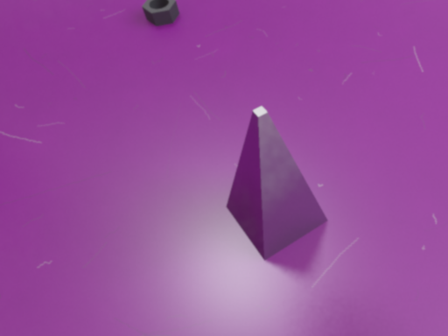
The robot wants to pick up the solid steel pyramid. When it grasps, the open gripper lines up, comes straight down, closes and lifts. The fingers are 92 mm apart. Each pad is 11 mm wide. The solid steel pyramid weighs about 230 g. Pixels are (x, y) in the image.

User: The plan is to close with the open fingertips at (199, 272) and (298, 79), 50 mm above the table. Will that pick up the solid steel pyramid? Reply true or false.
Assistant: true
